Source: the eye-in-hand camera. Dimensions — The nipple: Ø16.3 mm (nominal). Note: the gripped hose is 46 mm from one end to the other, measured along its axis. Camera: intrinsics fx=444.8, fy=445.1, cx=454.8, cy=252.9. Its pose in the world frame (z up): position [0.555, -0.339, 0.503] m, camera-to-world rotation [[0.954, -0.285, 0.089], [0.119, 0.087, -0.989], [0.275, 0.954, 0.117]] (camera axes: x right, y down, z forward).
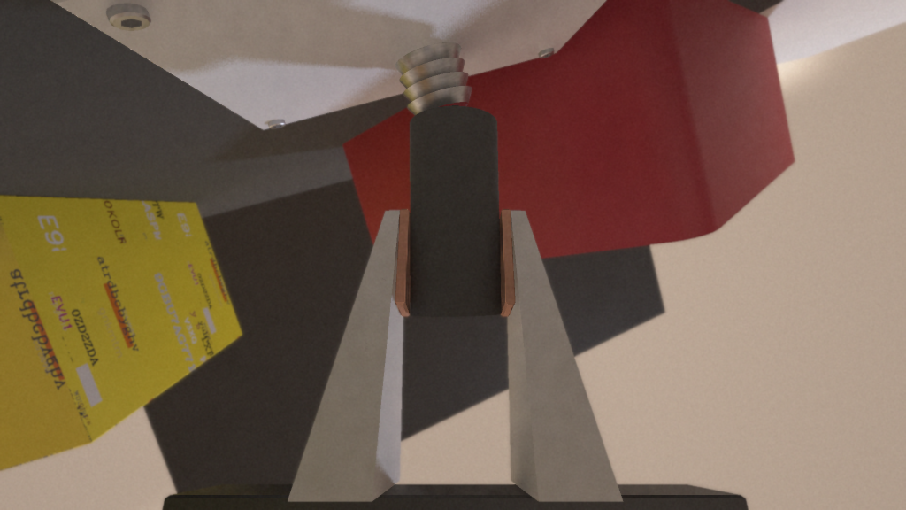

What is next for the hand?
Swing the gripped hose's rear end 14 degrees right and 13 degrees away from the camera, pivoting on its leading end. Move the gripped hose 1.6 mm left. Then slide it straight on.
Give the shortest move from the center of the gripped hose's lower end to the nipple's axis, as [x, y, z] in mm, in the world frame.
[-1.6, -0.2, 0.0]
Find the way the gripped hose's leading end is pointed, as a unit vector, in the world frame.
[0.28, -0.17, -0.94]
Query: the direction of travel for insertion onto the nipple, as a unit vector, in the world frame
[0.00, 0.00, -1.00]
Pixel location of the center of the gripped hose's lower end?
(453, 123)
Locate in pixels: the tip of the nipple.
(443, 111)
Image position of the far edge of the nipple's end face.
(444, 115)
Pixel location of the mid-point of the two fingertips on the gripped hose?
(455, 219)
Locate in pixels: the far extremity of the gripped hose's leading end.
(455, 138)
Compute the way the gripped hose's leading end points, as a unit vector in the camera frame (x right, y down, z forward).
[-0.01, -1.00, 0.09]
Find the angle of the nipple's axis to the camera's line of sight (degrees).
79 degrees
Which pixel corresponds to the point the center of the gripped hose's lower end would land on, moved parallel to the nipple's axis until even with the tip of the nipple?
(449, 109)
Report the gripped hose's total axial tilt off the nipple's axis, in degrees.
19 degrees
